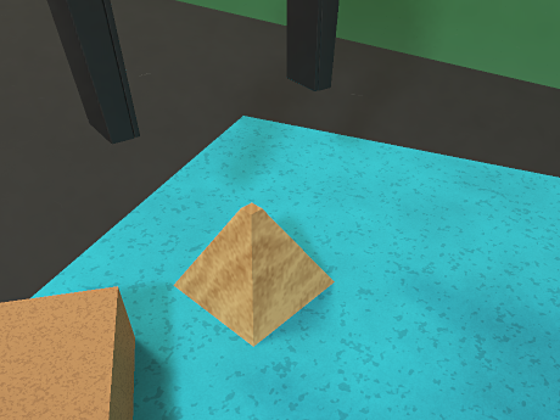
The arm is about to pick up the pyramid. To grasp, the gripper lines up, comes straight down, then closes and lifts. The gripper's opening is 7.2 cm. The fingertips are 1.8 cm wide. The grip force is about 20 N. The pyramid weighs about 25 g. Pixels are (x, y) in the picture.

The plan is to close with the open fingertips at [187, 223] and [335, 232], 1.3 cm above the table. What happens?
It slips out of the fingers as they lift.
